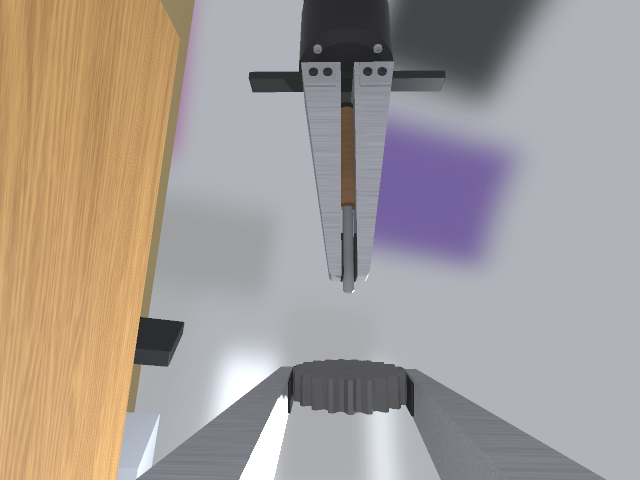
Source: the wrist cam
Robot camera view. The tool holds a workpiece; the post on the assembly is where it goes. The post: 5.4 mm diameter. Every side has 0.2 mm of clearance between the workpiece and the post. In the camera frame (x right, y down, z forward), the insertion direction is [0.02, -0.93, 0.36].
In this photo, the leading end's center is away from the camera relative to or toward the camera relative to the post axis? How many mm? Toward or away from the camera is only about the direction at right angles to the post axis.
Unclear from this view: somewhere between 6.0 mm toward and 3.0 mm away. I'd look again from closer, or from another side.
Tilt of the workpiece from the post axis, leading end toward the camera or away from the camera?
toward
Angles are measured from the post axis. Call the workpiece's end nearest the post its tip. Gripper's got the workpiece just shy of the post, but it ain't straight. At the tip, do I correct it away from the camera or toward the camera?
Away
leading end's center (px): (348, 368)
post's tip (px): (348, 292)
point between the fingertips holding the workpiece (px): (347, 380)
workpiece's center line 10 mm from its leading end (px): (349, 391)
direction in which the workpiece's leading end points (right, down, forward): [0.01, -0.98, 0.18]
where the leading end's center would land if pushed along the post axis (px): (347, 293)
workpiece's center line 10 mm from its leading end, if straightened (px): (349, 392)
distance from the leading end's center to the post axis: 1.3 mm
